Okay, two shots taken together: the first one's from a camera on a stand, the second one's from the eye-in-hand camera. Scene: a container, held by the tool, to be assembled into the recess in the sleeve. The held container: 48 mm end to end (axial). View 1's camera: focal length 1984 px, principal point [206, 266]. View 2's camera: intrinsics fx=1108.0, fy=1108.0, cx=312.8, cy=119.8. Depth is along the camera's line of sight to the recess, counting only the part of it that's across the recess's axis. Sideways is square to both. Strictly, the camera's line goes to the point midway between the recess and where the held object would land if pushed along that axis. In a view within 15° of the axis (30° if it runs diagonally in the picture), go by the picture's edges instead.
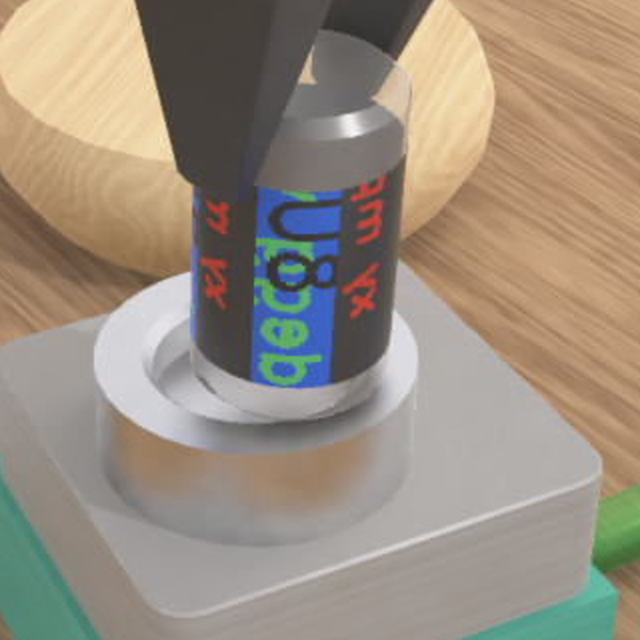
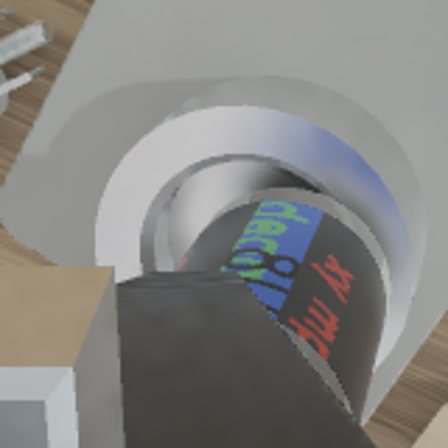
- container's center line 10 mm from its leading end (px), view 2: [277, 308]
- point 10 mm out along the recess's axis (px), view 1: [255, 295]
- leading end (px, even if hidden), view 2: [292, 276]
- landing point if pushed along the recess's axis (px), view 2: [293, 274]
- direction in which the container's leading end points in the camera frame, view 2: [0.17, -0.28, 0.94]
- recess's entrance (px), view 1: [255, 352]
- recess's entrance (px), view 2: [249, 264]
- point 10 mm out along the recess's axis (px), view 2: [230, 294]
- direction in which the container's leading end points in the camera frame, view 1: [-0.02, 0.83, 0.56]
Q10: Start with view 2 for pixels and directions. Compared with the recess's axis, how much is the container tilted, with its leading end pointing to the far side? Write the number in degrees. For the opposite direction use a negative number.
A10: +1
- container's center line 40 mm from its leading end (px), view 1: [301, 123]
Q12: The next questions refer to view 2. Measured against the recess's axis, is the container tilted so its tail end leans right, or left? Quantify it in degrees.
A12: right, 2 deg
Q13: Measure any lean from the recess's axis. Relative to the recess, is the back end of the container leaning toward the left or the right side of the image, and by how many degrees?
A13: Toward the right side, 2 degrees
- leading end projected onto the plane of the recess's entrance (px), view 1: [288, 370]
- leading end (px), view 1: [288, 367]
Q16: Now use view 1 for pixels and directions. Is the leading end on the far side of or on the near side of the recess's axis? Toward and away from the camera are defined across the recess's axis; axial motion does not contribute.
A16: near side
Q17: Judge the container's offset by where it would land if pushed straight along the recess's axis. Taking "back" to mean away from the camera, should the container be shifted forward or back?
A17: back
